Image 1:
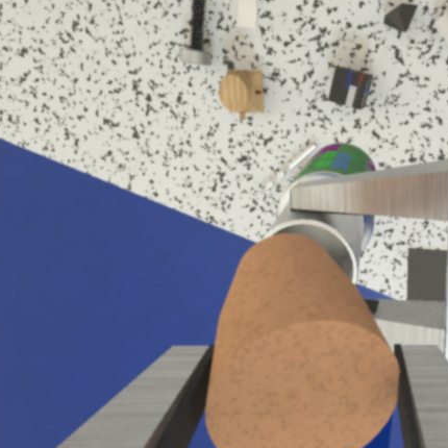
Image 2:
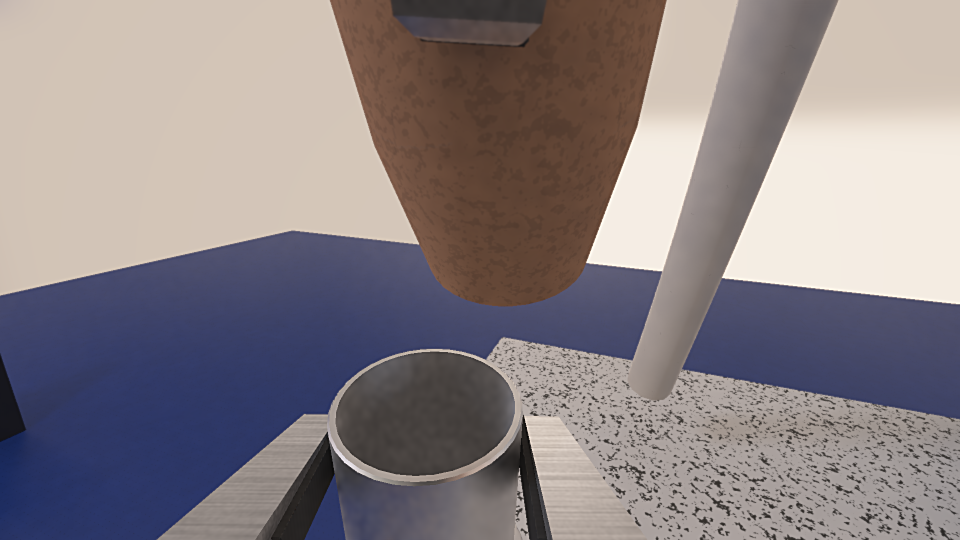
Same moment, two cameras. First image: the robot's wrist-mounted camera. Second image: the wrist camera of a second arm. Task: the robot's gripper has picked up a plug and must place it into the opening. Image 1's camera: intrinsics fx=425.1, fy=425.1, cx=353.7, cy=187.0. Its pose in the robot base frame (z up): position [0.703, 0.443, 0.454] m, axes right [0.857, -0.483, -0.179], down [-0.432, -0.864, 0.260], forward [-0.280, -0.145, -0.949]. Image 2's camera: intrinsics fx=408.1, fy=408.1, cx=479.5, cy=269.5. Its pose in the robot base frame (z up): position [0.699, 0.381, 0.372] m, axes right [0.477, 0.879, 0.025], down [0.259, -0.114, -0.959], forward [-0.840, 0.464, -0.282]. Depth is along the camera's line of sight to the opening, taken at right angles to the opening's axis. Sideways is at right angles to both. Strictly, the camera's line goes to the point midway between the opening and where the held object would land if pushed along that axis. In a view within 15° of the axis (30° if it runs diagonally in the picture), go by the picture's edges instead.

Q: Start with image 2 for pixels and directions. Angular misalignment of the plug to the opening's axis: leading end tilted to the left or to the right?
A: Right
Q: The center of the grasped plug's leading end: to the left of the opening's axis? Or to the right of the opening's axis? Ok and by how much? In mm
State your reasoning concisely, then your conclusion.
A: Leading end at (506, 250), opening at (427, 401)
Gap along the axis ≈ 31.0 mm
Pushed straight in, it lands at (500, 405)
Its miss has a component of 72.5 px to the right
Scale that way ≈ 5.3 px/mm
Offset = 72.5 / 5.3 = 13.7 mm
So: 13.7 mm right
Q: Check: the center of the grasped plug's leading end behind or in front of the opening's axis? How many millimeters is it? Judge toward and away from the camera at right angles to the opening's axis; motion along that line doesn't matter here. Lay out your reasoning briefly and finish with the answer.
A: Image 2: leading end at (506, 250), opening at (427, 401)
Image 1: leading end at (284, 275), opening at (305, 269)
Let g be the gap along the axis, d the offset away from image 2's camera, and s the offset to the right in image 2
s ≈ 13.7 mm
In image 2 it looks 21.8 mm out along the axis: 0.76 g + 0.64 d - 0.07 s = 21.8
In image 1 it looks -4.5 mm across the axis (right is positive): -0.91 d - 0.41 s = -4.5
Solving: g = 31.0 mm, d = -1.2 mm
So: 1.2 mm in front
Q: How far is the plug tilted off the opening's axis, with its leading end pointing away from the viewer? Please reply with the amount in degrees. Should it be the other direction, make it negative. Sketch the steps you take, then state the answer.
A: If it were straight, the plug would be seen about 70° from end-on
It's seen about 52° from end-on
Its rear end leans 70 - 52 = 18° toward the viewer, so its leading end points away from the viewer
So: +18
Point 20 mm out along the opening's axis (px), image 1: (293, 300)
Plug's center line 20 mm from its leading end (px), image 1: (293, 323)
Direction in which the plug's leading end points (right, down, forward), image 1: [-0.25, -0.34, 0.91]
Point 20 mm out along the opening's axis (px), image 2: (423, 308)
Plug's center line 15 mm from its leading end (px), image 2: (503, 162)
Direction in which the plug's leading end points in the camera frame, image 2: [0.07, 0.75, 0.65]
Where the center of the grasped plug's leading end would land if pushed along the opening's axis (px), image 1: (305, 232)
